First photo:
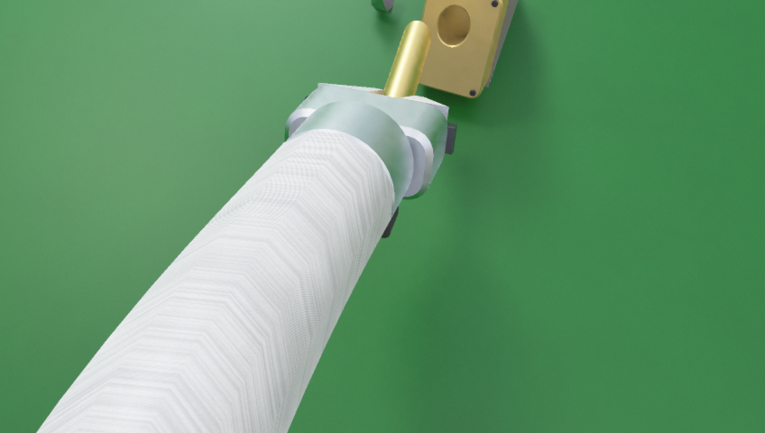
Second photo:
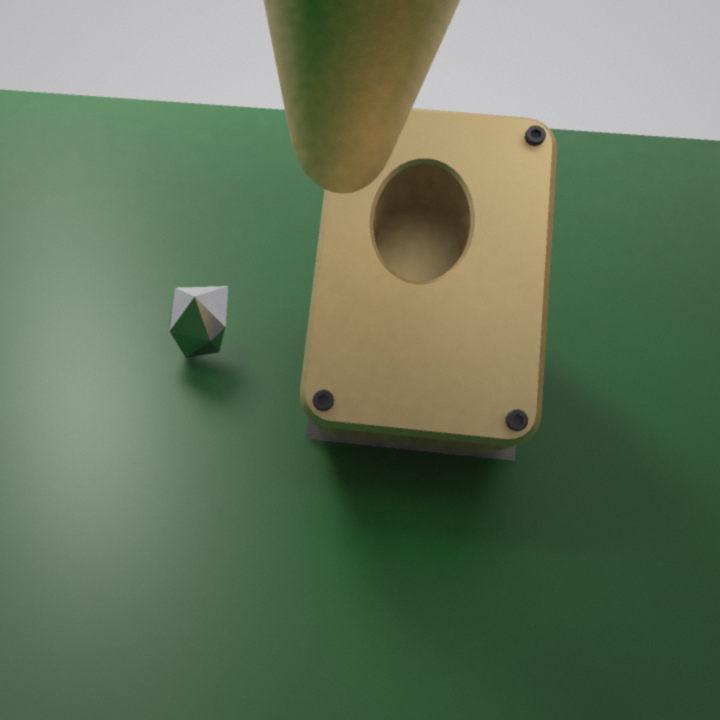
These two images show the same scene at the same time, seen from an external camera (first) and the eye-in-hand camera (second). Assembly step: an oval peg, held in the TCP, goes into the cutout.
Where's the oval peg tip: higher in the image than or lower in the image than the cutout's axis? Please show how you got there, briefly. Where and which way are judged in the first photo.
Tip at (417, 36), cutout at (453, 26)
Gap along the axis ≈ 39.0 mm
Pushed straight in, it lands at (431, 19)
Its miss has a component of 5.2 px toward the top of the picture
Scale that way ≈ 1.44 px/mm
Offset = 5.2 / 1.44 = 3.6 mm
So: higher
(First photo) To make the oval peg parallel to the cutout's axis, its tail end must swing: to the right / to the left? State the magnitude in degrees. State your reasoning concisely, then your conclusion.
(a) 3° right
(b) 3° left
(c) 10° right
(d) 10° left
Tip at (417, 36)
50 mm back along its center line: (403, 80)
If it were straight, that would be at (398, 60)
The difference has a component of 4.8 px to the right
At about 1.61 px/mm, that's 4.8 / 1.61 = 3.0 mm
Its tail end leans asin(3.0 / 50) = 3° that way, so its tip points to the left
So: b
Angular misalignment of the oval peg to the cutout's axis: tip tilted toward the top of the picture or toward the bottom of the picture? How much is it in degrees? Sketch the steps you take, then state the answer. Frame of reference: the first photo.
Tip at (417, 36)
50 mm back along its center line: (403, 80)
If it were straight, that would be at (398, 60)
The difference has a component of 20.4 px toward the bottom of the picture
At about 1.58 px/mm, that's 20.4 / 1.58 = 12.9 mm
Its tail end leans asin(12.9 / 50) = 15° that way, so its tip points toward the top of the picture
So: 15° up
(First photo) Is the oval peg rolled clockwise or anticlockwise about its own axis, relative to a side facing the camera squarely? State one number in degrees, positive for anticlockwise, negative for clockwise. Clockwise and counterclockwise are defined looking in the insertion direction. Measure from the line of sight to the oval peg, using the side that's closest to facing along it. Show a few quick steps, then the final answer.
Across its tip, its midline runs from (405, 34) to (429, 37)
Square to the camera, that would run from (406, 32) to (429, 39)
So it's rolled about 12° anticlockwise
So: 12
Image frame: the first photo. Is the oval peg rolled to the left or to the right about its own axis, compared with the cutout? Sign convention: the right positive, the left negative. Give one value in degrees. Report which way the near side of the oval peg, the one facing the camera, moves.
-5
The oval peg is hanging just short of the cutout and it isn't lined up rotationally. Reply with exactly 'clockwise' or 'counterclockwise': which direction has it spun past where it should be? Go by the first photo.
counterclockwise
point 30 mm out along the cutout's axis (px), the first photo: (443, 39)
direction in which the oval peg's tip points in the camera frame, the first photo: [0.20, -0.67, 0.72]
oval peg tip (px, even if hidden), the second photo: (343, 120)
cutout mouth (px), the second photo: (422, 220)
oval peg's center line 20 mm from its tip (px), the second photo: (347, 81)
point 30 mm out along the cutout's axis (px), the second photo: (432, 157)
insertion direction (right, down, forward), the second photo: [0.02, 0.18, 0.98]
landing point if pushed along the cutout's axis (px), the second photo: (351, 211)
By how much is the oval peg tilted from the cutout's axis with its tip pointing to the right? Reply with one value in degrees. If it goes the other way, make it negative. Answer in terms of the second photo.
-5
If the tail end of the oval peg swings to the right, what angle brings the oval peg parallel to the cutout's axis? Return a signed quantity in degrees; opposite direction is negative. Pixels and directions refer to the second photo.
-5
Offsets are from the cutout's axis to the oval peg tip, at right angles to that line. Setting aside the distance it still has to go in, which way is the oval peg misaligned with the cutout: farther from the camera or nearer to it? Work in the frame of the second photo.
Farther
